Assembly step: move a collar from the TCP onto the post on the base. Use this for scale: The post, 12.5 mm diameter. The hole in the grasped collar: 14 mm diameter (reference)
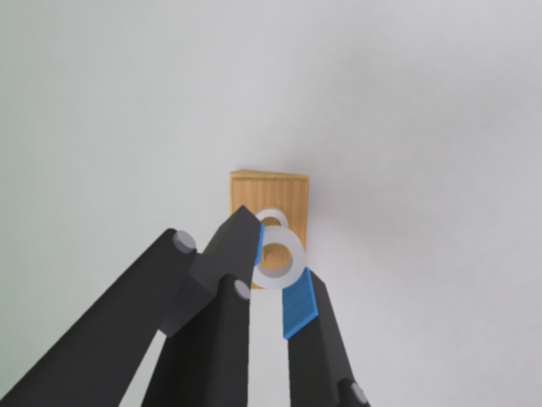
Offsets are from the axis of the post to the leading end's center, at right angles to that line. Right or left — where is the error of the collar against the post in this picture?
Left
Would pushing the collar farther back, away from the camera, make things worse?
No
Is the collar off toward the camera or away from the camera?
toward the camera
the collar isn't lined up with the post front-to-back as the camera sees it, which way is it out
forward, toward the camera
